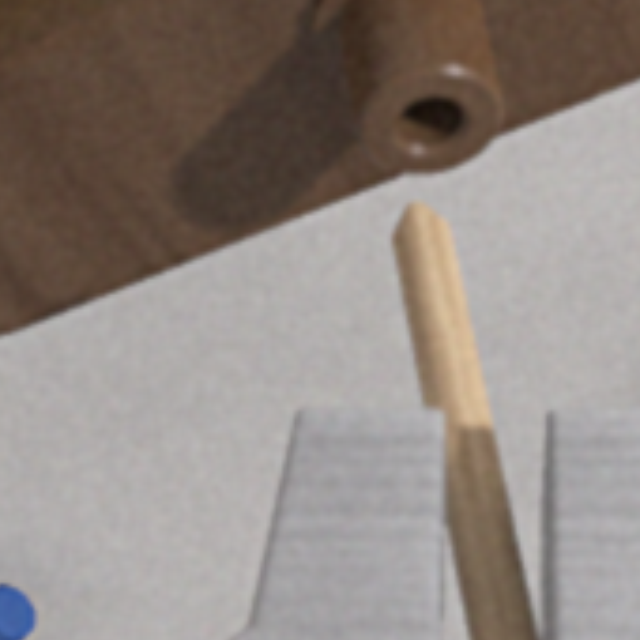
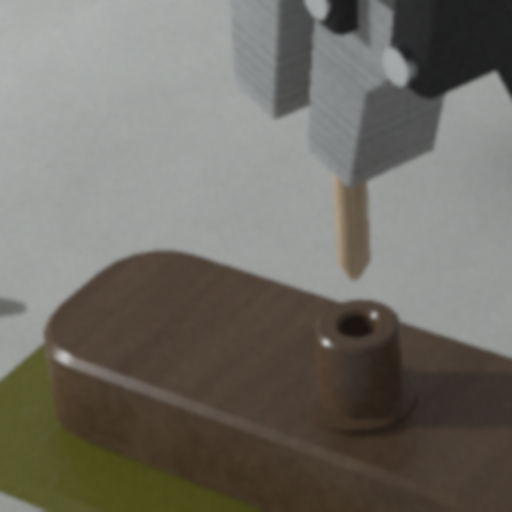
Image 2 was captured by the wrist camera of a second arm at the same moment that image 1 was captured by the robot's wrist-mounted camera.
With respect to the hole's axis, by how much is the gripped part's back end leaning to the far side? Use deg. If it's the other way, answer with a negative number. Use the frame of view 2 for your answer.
+2
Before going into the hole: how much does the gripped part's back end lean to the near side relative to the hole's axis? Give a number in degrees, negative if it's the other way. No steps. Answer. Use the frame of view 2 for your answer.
-2
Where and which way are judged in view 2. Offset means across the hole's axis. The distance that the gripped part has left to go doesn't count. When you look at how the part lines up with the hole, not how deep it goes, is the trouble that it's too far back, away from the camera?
No
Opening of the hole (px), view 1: (430, 126)
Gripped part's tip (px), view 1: (415, 208)
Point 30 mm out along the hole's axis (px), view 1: (492, 440)
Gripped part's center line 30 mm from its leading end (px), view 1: (486, 556)
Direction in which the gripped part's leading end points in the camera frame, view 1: [-0.11, -0.86, 0.50]
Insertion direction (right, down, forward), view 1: [-0.09, -0.84, 0.53]
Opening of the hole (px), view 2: (357, 323)
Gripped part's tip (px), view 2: (354, 277)
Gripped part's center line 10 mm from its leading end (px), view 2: (351, 211)
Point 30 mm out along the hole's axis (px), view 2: (346, 133)
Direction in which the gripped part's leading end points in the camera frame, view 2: [0.00, 0.93, 0.38]
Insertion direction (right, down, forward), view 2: [0.01, 0.91, 0.41]
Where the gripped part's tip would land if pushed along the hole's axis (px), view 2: (358, 337)
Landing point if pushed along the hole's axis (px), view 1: (398, 113)
